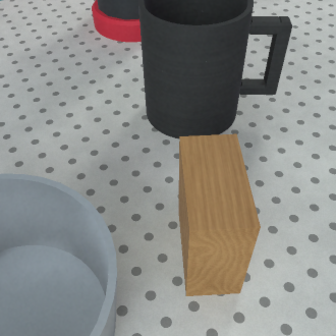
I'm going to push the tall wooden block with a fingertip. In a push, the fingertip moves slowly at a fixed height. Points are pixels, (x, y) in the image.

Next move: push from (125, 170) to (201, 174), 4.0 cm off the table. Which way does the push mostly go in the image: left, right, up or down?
right

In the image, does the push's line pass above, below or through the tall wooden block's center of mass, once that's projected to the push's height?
Above it

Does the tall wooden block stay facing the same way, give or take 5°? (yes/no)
no
